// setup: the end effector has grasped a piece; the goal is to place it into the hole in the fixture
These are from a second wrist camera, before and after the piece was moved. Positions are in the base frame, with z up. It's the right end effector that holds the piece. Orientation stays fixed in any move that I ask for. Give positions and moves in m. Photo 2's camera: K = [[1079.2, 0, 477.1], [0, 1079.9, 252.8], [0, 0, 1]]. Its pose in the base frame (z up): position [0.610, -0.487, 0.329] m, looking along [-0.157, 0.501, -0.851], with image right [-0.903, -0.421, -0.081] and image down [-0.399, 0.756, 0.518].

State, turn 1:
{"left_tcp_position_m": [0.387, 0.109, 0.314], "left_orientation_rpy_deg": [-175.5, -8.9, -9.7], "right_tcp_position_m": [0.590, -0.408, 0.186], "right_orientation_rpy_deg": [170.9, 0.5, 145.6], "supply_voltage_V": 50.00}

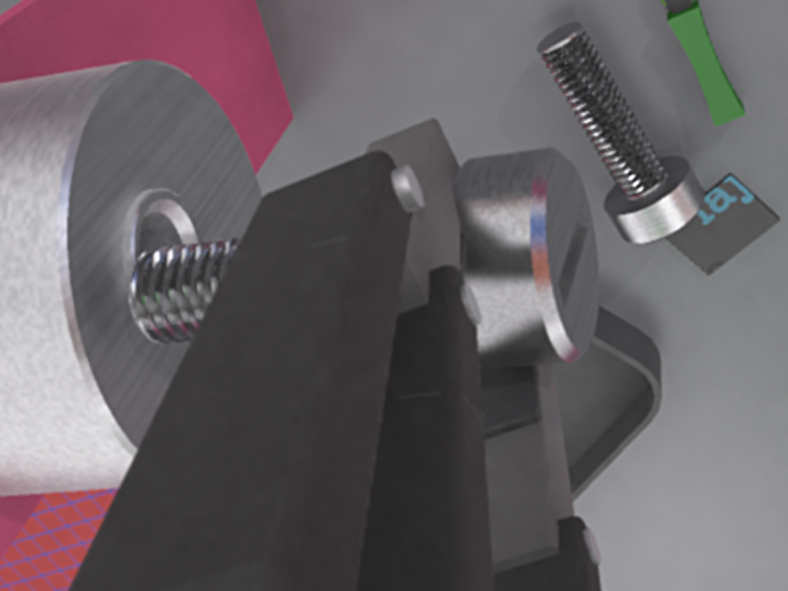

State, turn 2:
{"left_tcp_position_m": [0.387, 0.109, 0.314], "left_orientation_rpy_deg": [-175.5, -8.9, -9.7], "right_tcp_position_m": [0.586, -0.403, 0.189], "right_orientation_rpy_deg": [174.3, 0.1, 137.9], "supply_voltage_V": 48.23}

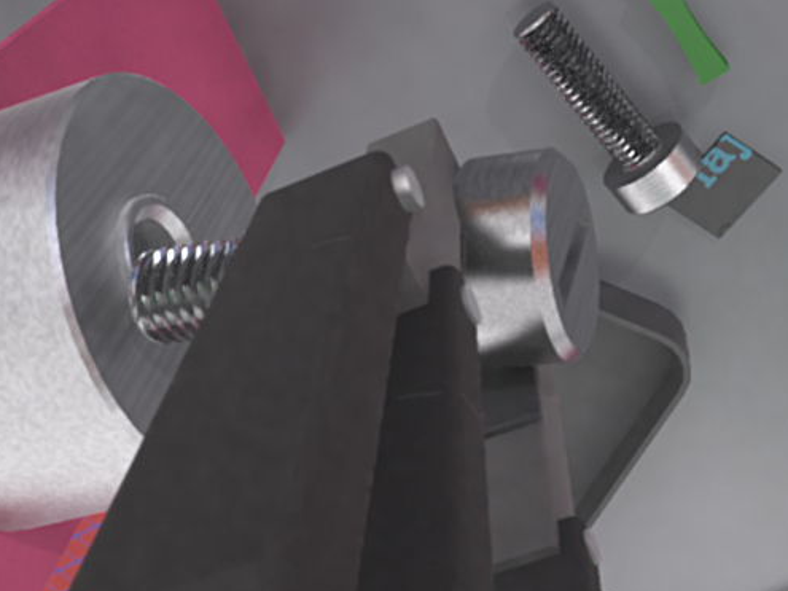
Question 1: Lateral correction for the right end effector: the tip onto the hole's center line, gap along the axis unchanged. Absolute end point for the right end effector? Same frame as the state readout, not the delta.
[0.585, -0.402, 0.175]
